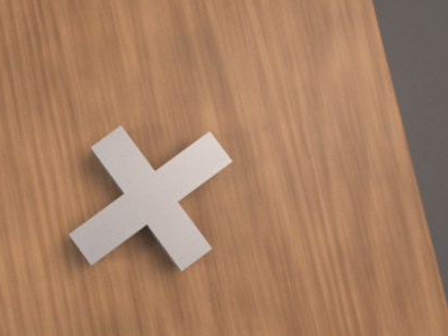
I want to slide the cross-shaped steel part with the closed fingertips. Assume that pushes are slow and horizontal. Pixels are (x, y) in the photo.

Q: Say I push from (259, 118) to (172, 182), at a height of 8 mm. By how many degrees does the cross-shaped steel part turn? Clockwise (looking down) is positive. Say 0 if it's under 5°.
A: 0
